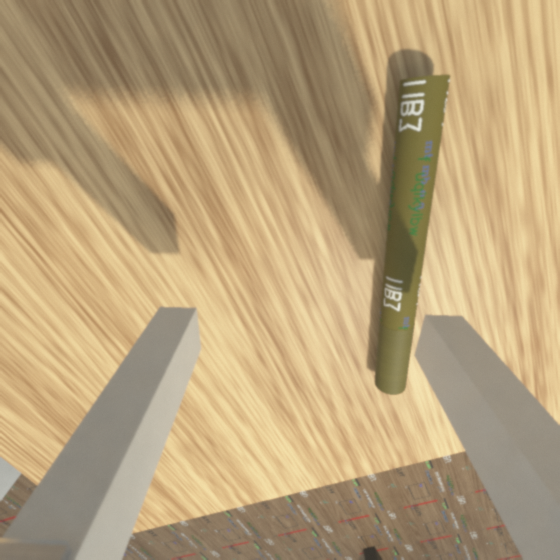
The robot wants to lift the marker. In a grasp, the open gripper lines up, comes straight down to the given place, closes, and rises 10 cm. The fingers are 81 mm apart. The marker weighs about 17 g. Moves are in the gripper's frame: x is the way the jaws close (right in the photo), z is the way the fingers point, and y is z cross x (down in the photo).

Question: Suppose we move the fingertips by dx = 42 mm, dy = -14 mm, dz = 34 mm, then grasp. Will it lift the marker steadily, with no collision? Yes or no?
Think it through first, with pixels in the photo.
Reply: Open fingertips: [309, 261] and [492, 266]
Their height above the table: 7 mm
Way in: clear.
The fingers overlap it by 9 mm from their tips.
Width at the pads: 17 mm
Once gripped, the pads press on it head-on.
Weight: about 17 g
Center of mass: [403, 265], 0 mm horizontally from the middle of where it's gripped
The pads can hold that.
Answer: Yes

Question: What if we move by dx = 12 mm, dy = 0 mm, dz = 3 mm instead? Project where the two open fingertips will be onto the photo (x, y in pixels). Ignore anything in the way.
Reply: [233, 324] and [448, 331]

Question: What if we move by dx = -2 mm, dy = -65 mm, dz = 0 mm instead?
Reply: [170, 134] and [460, 141]

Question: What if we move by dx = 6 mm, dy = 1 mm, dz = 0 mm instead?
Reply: [214, 329] and [433, 336]

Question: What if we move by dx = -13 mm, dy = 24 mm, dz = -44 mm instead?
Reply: [124, 484] and [410, 494]

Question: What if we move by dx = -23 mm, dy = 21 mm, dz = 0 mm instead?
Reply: [147, 369] and [349, 376]

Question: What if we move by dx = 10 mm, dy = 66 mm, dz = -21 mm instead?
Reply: [226, 493] and [427, 500]
